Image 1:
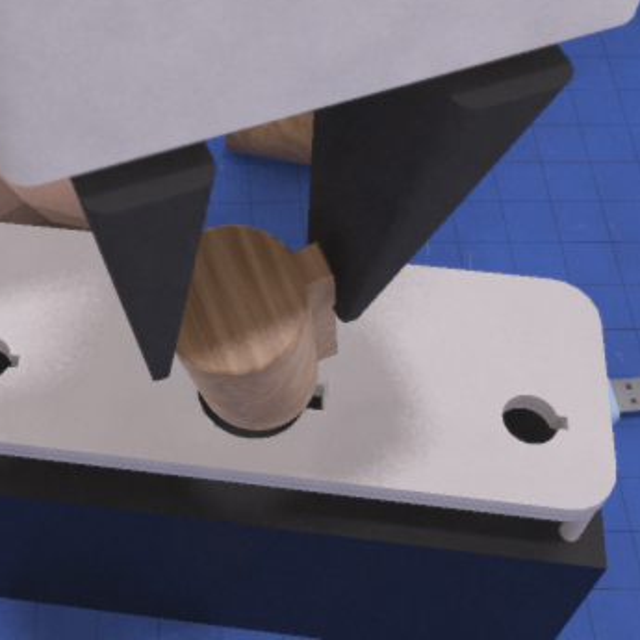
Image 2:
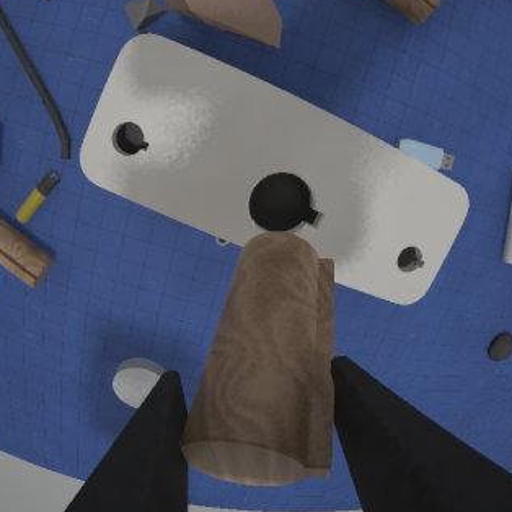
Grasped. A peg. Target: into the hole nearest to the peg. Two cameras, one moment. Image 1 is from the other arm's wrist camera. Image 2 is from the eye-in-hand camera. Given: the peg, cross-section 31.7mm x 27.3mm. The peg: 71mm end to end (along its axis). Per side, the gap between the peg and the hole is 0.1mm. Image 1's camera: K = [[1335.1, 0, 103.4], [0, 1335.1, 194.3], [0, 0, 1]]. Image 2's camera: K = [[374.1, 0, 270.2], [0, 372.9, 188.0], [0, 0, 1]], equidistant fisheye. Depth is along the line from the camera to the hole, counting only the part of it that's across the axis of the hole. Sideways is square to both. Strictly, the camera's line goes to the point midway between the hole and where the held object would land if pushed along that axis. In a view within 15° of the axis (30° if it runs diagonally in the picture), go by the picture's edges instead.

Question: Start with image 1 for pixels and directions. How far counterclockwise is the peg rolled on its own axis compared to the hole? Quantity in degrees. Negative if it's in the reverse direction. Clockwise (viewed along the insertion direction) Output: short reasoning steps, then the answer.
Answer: Across its tip, its midline runs from (194, 395) to (320, 344)
Matched to the hole, that would run from (190, 365) to (325, 374)
So it's rolled about 27° counterclockwise
So: 27
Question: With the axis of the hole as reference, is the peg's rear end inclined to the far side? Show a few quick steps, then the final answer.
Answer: If it were straight, the peg would be seen about 31° from end-on
It's seen about 11° from end-on
Its rear end leans 31 - 11 = 20° to the near side, so its tip points to the far side
So: no
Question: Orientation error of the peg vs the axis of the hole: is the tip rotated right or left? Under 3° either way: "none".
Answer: right
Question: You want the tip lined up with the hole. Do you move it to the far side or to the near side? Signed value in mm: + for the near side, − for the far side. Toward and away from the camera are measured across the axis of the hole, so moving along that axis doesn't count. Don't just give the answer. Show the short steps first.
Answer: Image 1: tip at (257, 369), hole at (251, 387)
Image 2: tip at (279, 264), hole at (282, 205)
Let g be the gap along the axis, d the offset away from image 1's camera, and s the offset to the right in image 1
s ≈ 0.6 mm
In image 1 it looks 4.2 mm out along the axis: 0.5 g + 0.87 d = 4.2
In image 2 it looks 15.9 mm out along the axis: 0.28 g - 0.45 d + 0.85 s = 15.9
Solving: g = 32.6 mm, d = -13.9 mm
So: -13.9
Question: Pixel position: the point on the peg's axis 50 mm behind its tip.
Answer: (240, 322)
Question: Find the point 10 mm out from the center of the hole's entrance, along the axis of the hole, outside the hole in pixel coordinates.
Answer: (254, 367)
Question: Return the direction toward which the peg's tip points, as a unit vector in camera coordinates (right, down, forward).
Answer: [0.17, 0.30, 0.94]
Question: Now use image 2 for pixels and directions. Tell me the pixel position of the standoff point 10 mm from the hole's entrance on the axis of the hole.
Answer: (286, 211)
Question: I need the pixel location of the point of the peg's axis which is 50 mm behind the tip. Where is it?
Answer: (256, 389)
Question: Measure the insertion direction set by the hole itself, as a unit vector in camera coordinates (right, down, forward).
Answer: [-0.13, -0.19, 0.97]
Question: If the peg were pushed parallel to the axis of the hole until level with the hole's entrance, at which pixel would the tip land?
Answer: (267, 234)
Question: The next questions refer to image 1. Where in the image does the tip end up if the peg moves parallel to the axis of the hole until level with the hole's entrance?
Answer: (247, 437)
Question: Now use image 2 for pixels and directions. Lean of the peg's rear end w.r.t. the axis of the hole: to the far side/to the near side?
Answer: far side
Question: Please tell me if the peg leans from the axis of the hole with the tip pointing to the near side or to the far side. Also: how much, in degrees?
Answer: near side, 8°
